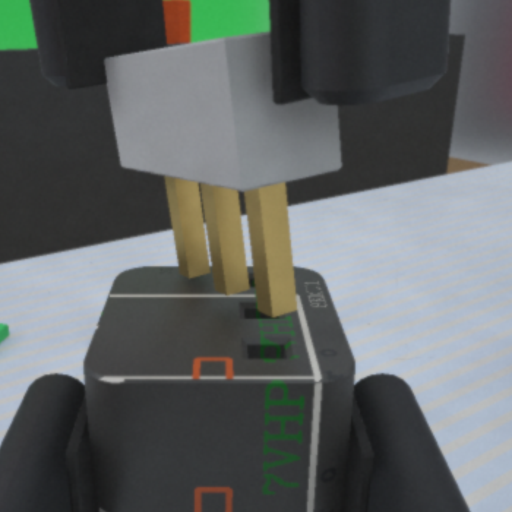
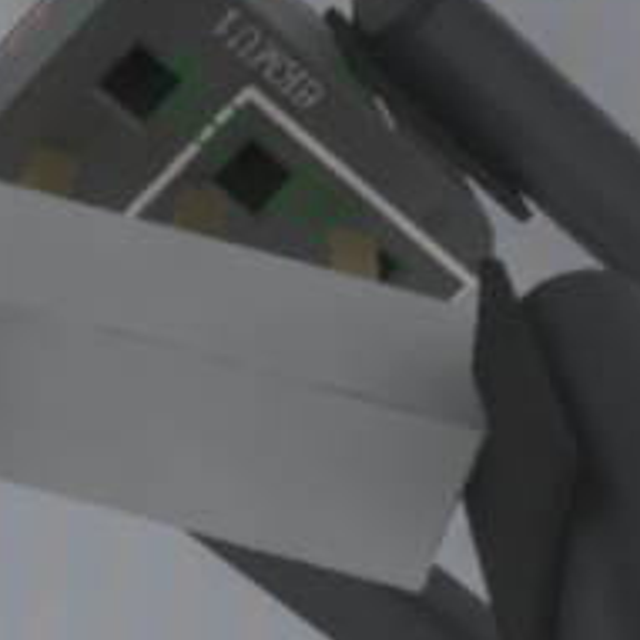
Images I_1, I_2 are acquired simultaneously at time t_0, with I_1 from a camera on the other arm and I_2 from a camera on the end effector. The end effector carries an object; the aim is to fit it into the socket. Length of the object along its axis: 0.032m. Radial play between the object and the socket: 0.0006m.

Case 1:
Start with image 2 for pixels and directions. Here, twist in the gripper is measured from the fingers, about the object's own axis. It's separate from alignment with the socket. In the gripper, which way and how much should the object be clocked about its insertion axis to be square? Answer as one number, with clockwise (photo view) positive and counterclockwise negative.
-14°
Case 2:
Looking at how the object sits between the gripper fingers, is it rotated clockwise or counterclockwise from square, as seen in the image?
Clockwise
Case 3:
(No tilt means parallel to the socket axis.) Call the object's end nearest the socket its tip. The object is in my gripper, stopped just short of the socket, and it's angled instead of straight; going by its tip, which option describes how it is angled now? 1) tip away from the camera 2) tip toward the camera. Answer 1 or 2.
2
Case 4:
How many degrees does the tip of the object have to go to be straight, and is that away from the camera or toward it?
2°, away from the camera
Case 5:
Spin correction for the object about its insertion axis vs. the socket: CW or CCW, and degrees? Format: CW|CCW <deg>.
CW 28
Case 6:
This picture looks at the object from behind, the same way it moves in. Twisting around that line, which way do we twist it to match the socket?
Clockwise.
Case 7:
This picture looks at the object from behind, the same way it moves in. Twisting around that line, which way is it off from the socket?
Counterclockwise.
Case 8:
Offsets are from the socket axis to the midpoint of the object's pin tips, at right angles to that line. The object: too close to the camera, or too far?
Too far
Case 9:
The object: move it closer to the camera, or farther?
Closer
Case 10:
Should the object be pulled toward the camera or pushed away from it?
pulled
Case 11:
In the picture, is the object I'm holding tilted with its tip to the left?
No
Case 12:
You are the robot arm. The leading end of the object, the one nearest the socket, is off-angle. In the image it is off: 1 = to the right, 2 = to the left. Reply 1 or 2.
1
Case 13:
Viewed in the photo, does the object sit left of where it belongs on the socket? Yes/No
Yes
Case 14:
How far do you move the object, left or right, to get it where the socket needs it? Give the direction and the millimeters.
5 mm right
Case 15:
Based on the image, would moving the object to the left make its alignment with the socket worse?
Yes
